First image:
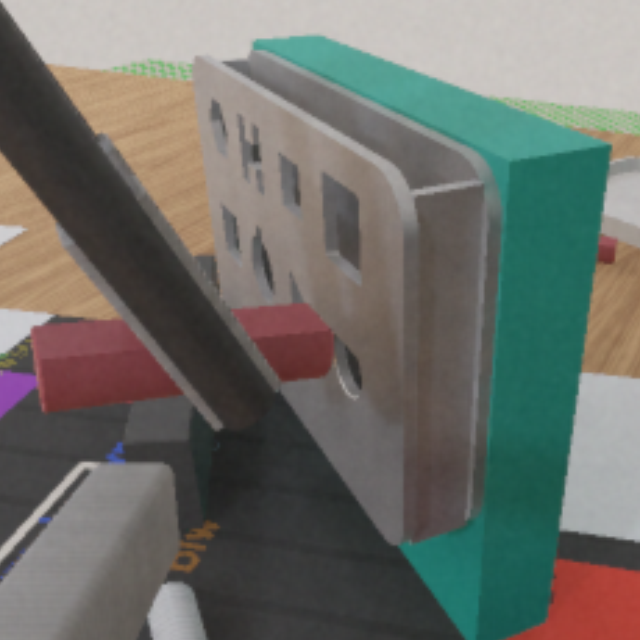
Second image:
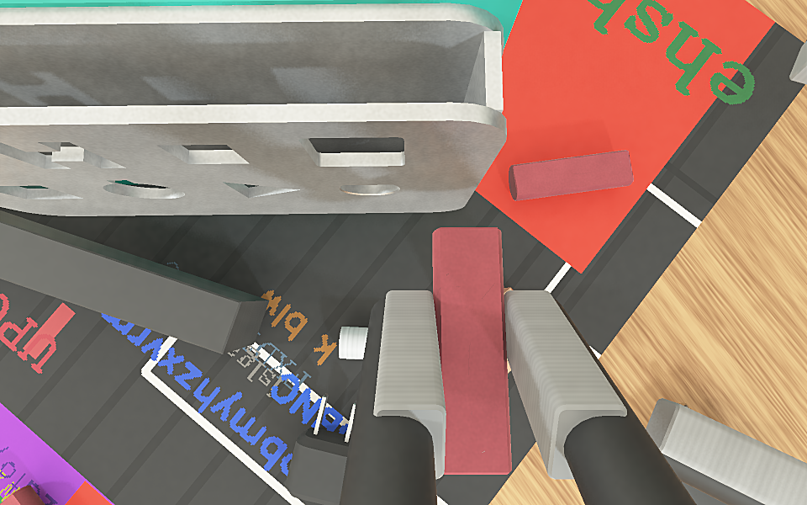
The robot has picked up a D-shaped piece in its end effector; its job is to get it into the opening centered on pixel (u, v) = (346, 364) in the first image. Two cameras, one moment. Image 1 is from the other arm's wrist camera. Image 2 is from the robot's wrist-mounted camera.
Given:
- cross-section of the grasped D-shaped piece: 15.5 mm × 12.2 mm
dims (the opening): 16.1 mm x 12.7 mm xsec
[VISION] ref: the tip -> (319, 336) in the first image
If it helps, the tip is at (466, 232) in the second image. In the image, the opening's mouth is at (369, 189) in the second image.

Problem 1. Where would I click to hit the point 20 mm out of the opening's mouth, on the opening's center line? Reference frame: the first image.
(265, 384)
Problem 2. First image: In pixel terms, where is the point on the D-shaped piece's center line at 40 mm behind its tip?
(99, 359)
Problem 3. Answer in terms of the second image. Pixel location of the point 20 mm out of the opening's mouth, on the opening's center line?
(369, 261)
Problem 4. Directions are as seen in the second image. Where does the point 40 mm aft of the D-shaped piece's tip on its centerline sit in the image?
(471, 418)
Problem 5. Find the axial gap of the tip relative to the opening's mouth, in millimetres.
15.2 mm
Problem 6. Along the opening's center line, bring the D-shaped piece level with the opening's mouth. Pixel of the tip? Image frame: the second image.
(464, 166)
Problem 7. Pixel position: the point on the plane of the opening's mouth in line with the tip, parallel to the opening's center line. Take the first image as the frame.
(390, 320)
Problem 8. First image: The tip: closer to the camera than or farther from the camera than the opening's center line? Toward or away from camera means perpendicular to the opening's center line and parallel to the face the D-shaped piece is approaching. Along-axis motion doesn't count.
Closer
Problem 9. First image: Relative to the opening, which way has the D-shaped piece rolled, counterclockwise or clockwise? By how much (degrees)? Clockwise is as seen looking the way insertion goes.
0°
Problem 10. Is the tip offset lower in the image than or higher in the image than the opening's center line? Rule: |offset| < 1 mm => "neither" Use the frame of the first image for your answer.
Higher
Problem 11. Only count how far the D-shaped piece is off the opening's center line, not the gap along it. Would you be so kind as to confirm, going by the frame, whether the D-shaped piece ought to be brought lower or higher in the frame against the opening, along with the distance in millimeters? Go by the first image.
Lower, 7.0 mm
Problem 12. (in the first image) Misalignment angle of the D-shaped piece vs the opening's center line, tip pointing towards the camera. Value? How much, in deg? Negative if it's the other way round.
-3
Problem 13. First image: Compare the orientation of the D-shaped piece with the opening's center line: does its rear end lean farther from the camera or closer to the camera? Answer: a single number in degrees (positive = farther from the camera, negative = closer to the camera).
-3
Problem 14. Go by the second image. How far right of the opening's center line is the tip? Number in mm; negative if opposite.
24.0
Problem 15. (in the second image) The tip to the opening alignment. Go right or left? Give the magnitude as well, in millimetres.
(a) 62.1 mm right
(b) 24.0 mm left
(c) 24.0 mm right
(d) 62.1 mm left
b
